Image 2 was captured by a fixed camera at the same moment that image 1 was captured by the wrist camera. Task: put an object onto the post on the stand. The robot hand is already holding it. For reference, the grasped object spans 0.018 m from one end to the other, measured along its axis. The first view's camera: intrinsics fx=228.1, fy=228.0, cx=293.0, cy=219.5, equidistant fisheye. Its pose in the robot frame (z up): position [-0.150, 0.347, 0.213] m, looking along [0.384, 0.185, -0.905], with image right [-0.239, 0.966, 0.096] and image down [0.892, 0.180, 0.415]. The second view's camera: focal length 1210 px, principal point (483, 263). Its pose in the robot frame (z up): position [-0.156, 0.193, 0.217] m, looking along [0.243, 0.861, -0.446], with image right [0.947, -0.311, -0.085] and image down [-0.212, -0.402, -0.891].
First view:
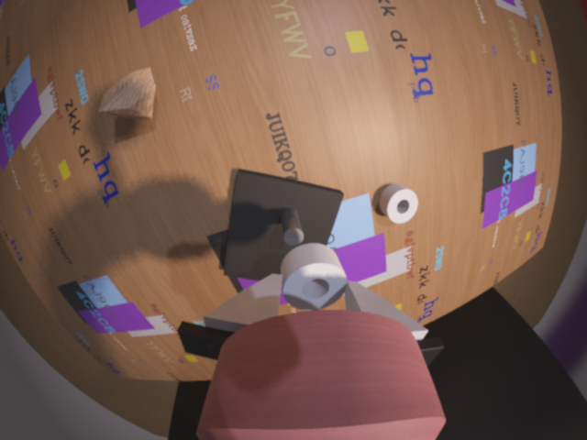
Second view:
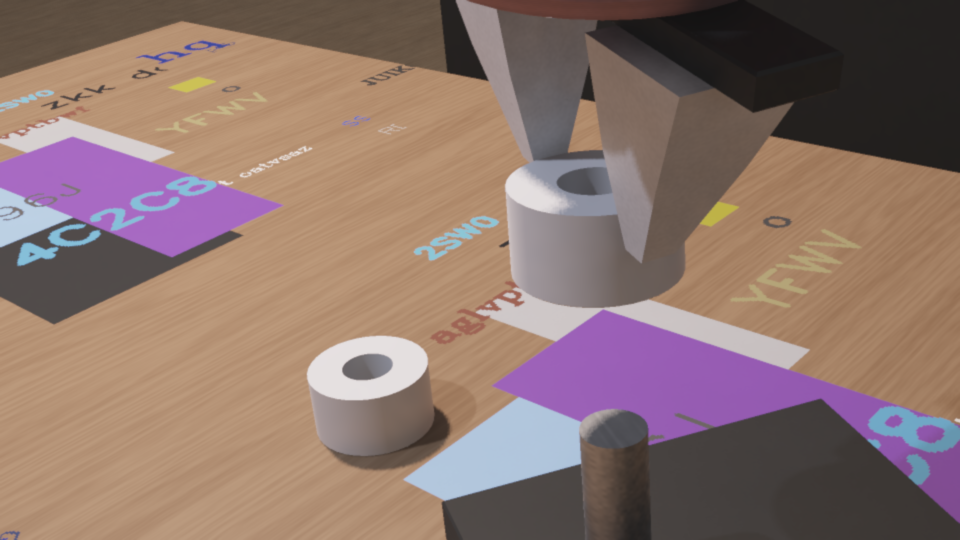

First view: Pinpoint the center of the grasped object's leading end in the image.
(309, 267)
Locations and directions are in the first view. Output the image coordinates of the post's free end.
(293, 237)
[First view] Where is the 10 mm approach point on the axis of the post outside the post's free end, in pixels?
(295, 244)
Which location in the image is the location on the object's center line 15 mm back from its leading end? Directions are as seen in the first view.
(314, 285)
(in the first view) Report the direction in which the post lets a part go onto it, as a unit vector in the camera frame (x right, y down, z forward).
[-0.10, -0.42, 0.90]
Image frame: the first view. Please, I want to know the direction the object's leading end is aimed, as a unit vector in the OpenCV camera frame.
[-0.11, -0.44, 0.89]
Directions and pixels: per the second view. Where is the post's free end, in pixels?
(613, 428)
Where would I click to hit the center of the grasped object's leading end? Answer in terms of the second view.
(597, 268)
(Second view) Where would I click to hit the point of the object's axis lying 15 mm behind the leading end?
(595, 196)
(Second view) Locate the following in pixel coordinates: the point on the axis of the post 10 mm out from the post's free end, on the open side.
(611, 385)
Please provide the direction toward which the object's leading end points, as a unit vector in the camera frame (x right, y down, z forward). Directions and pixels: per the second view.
[0.07, 0.90, 0.42]
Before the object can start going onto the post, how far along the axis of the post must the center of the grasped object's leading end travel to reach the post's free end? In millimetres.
33 mm
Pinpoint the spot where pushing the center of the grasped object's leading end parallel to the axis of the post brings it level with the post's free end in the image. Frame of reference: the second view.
(604, 410)
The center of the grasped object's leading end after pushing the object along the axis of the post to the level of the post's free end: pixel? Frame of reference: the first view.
(302, 239)
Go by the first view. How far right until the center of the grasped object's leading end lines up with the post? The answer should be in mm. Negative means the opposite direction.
-5
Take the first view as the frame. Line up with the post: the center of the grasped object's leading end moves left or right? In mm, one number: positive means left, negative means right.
5
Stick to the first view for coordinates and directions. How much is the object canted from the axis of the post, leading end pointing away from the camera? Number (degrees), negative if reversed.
-2
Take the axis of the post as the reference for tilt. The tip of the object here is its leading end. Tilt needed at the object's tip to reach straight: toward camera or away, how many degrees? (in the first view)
Away, 2°
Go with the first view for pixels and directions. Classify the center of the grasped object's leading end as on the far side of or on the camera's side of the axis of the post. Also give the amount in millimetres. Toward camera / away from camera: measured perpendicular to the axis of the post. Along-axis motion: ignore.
far side, 4 mm
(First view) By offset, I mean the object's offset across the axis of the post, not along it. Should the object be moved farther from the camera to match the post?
No
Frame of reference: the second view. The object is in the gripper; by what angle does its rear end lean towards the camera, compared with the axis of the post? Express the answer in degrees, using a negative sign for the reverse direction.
-1
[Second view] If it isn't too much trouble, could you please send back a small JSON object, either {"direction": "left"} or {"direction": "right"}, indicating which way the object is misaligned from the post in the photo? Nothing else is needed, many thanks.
{"direction": "left"}
